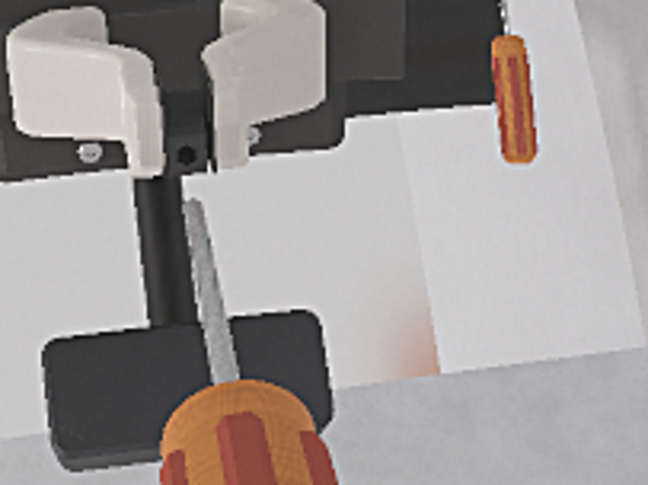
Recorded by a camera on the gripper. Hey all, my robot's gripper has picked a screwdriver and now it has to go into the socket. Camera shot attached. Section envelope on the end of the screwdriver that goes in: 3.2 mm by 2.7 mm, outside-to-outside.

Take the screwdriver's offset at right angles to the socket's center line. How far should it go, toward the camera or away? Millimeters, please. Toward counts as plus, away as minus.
+3 mm
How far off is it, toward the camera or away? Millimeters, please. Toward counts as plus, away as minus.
-3 mm
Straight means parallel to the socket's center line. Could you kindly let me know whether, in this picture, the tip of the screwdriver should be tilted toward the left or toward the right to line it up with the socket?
The tip should be tilted toward the right.
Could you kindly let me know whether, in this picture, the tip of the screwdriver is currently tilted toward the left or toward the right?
The tip is tilted toward the left.
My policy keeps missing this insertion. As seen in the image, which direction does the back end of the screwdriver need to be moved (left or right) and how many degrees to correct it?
Left, 2 degrees
